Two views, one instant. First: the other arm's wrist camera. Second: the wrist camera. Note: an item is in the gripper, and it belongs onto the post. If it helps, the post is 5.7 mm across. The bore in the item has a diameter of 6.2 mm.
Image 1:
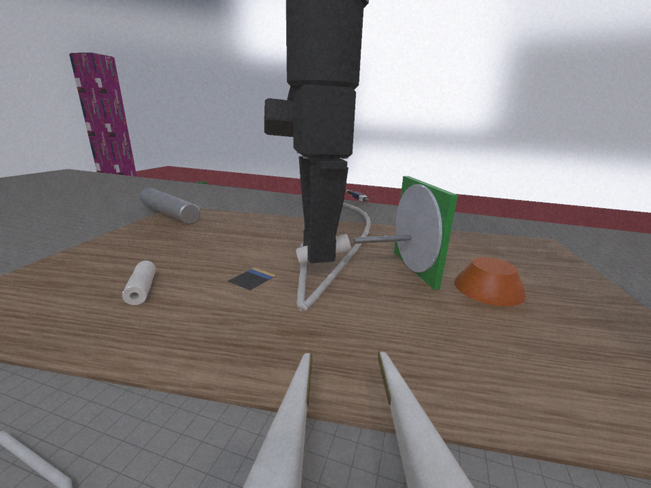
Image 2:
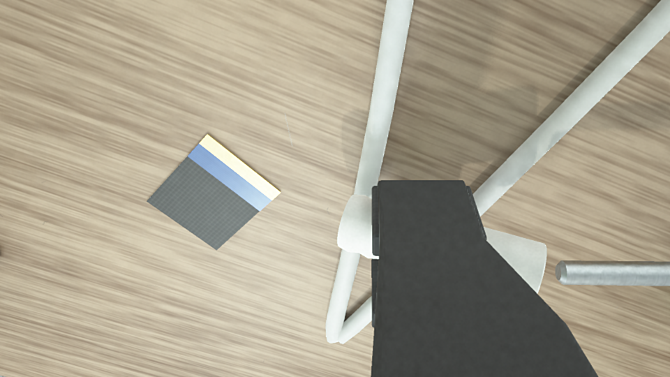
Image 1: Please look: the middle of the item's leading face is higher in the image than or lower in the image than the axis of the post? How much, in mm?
lower, 1 mm
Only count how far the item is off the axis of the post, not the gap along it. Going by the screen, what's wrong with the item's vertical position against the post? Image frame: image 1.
It's low
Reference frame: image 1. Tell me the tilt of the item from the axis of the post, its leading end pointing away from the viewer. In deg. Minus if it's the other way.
-13
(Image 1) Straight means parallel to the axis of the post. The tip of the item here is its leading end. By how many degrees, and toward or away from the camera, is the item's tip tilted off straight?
13 degrees, toward the camera.
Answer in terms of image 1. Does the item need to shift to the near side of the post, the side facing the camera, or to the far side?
far
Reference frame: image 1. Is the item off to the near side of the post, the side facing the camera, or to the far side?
near
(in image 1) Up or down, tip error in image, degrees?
Up 13°
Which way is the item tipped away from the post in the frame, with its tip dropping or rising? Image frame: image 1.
rising
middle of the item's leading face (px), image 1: x=349, y=241
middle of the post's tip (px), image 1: x=353, y=240
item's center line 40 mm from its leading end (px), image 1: x=307, y=253
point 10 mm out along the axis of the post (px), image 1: x=343, y=241
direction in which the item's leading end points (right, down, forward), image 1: [0.96, -0.28, 0.01]
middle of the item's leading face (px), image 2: x=536, y=275
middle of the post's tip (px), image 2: x=558, y=272
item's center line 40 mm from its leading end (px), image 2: x=379, y=229
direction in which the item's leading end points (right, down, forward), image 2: [0.93, 0.26, -0.25]
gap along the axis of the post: 5 mm
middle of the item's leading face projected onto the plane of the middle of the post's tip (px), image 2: x=556, y=275
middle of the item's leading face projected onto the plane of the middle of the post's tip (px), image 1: x=354, y=241
